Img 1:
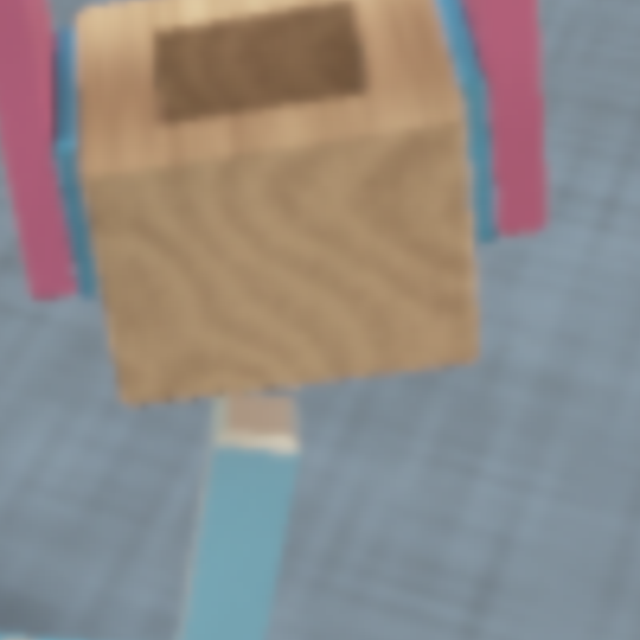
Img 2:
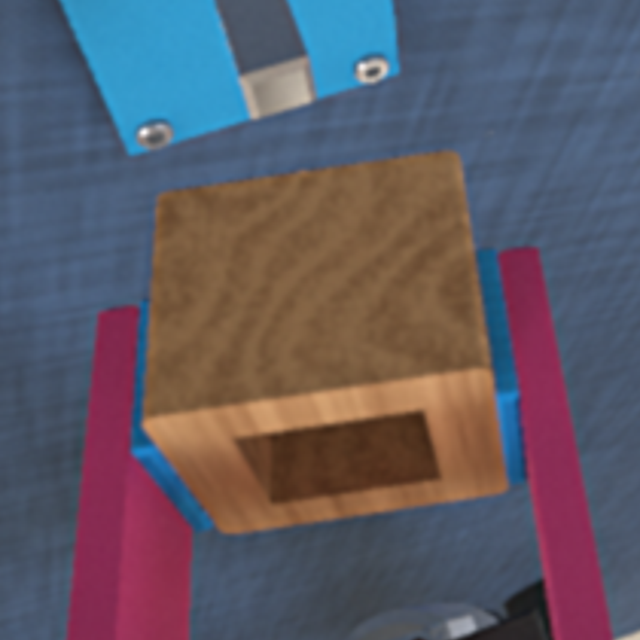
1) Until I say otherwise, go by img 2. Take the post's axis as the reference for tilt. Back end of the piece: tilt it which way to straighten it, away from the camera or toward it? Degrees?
Away from the camera, 3°
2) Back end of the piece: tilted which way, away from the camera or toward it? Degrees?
Toward the camera, 3°
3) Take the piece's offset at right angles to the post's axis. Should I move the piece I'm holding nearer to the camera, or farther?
I should move it nearer.
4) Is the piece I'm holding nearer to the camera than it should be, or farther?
It's farther than it should be.
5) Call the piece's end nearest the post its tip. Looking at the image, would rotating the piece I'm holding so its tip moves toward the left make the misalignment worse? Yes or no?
No
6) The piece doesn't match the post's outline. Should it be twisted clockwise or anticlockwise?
clockwise
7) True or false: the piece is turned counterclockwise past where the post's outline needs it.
True
